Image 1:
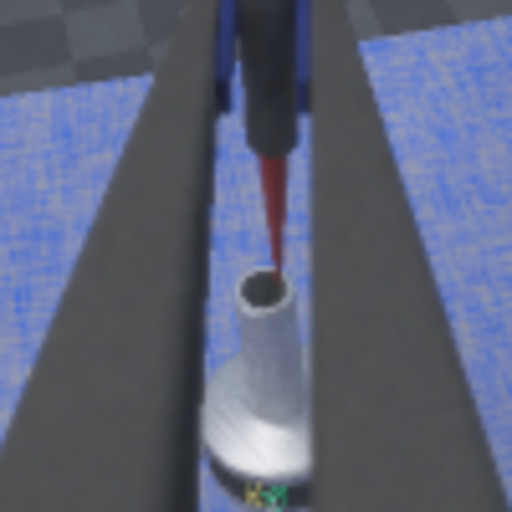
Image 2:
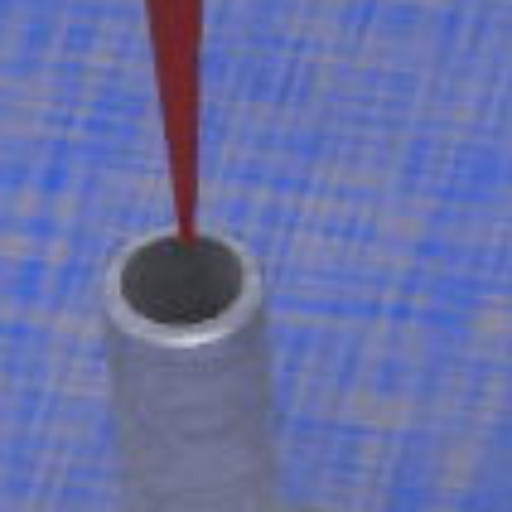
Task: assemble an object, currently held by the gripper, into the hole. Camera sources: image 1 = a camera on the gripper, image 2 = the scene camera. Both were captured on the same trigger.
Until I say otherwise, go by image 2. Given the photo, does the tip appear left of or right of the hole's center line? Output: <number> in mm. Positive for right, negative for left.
0.6
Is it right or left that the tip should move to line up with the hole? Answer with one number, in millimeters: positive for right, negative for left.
-0.6
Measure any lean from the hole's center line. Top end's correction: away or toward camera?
toward
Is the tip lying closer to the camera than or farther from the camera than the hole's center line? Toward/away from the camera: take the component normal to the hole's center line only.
farther
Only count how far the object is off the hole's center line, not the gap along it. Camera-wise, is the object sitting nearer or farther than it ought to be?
farther
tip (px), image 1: [278, 282]
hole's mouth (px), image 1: [264, 289]
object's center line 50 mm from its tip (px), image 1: [269, 71]
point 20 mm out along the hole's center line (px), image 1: [255, 215]
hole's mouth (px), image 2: [182, 279]
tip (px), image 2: [187, 238]
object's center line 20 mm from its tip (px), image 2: [174, 15]
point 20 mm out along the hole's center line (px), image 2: [164, 65]
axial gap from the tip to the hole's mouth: 1.0 mm
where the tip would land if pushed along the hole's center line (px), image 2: [188, 249]
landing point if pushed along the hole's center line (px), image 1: [279, 285]
